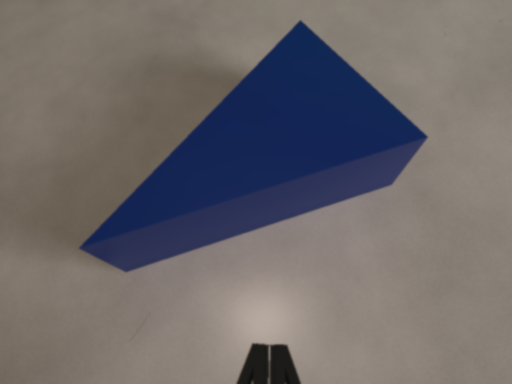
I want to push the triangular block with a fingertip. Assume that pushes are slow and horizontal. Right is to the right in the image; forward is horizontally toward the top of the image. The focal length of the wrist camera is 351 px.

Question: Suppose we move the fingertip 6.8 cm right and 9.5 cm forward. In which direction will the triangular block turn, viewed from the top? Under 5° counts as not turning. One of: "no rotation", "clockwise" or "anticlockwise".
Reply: anticlockwise

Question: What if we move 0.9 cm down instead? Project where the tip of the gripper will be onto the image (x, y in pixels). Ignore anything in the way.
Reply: (269, 348)

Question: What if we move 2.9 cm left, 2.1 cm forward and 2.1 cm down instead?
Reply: (190, 285)
